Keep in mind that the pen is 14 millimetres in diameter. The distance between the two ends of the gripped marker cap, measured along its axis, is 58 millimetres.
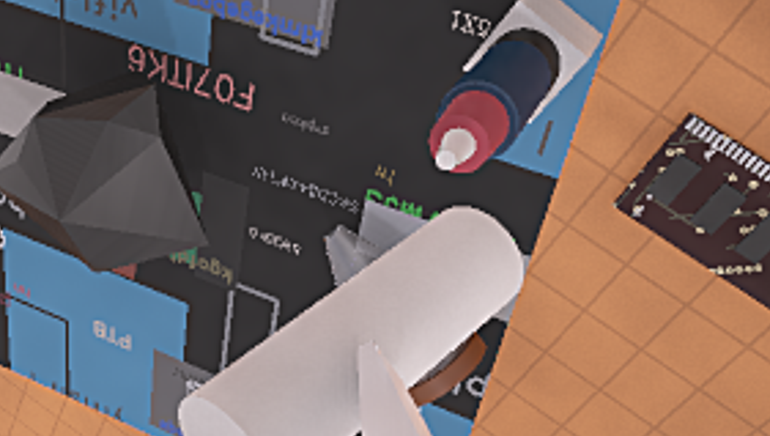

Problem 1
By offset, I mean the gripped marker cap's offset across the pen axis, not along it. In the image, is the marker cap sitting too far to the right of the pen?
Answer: Yes

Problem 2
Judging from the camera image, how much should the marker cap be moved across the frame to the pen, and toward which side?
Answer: 14.6 mm toward the left

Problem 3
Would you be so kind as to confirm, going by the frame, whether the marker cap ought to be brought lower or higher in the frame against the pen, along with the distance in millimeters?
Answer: Higher, 2.8 mm

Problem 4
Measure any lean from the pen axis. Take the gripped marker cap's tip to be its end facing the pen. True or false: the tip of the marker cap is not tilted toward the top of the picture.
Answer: False

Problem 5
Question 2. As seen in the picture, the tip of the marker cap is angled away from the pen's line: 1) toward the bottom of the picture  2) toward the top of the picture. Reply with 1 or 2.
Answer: 2

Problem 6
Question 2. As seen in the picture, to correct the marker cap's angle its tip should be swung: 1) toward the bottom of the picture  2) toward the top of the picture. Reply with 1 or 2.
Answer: 1

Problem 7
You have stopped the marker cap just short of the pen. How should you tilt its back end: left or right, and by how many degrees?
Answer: Right, 18°

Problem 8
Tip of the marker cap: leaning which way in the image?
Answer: Right

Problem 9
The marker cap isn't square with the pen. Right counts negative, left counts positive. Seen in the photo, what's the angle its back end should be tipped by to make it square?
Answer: -18°
